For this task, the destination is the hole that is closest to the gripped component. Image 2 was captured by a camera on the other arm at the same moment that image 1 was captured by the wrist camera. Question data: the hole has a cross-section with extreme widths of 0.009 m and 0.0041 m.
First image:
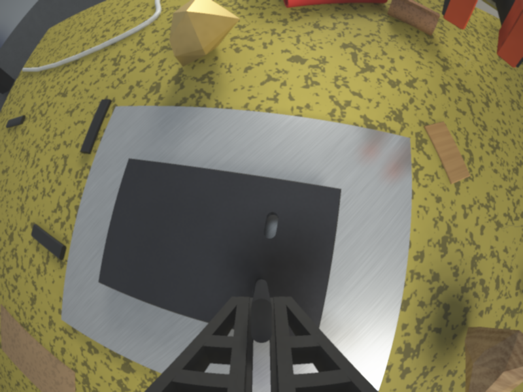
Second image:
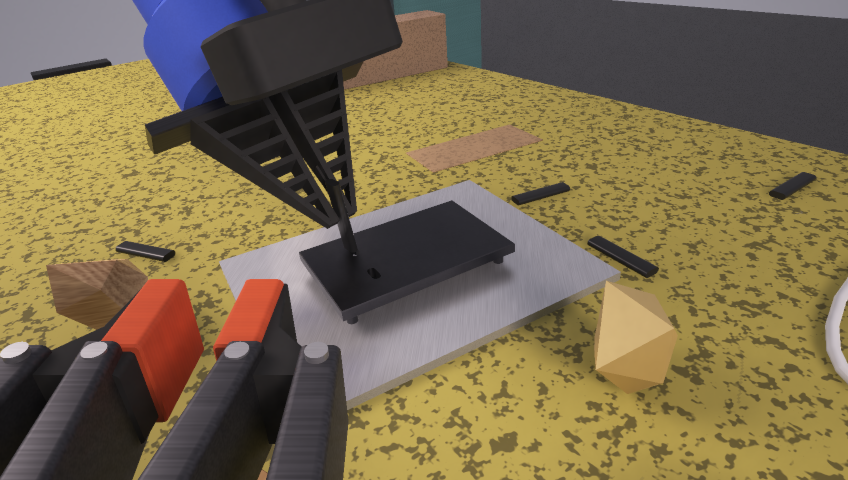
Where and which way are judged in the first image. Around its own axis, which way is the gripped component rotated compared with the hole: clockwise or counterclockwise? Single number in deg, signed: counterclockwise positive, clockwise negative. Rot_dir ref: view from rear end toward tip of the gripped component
11

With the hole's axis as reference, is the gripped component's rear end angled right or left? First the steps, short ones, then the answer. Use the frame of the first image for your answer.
Tip at (261, 292)
30 mm back along its center line: (261, 314)
If it were straight, that would be at (248, 310)
The difference has a component of 12.9 px right
At about 4.94 px/mm, that's 12.9 / 4.94 = 2.6 mm
Its rear end leans asin(2.6 / 30) = 5° that way, so its tip points left
Final answer: Right

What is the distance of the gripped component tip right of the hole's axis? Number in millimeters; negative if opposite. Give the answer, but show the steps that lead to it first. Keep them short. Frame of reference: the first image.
Tip at (261, 292), hole at (258, 291)
Gap along the axis ≈ 1.8 mm
Pushed straight in, it lands at (261, 291)
Its miss has a component of 3.4 px right
Scale that way ≈ 3.05 px/mm
Offset = 3.4 / 3.05 = 1.1 mm
Final answer: 1.1

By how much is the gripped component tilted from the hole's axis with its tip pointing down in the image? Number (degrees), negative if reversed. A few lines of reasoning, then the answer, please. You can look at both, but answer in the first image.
Tip at (261, 292)
30 mm back along its center line: (261, 314)
If it were straight, that would be at (248, 310)
The difference has a component of 3.8 px down in the image
At about 4.68 px/mm, that's 3.8 / 4.68 = 0.8 mm
Its rear end leans asin(0.8 / 30) = 2° that way, so its tip points up in the image
Final answer: -2
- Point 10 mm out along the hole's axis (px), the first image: (255, 295)
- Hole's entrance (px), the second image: (353, 250)
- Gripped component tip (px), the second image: (350, 248)
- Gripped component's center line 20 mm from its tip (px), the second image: (340, 212)
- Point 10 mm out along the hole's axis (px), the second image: (350, 232)
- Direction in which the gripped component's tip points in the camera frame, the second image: [0.15, 0.82, 0.55]
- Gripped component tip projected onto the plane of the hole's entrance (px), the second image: (351, 251)

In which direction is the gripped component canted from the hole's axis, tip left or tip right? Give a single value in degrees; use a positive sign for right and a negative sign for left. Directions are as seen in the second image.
5

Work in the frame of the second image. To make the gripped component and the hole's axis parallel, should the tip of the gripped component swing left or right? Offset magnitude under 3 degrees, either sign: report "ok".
Left
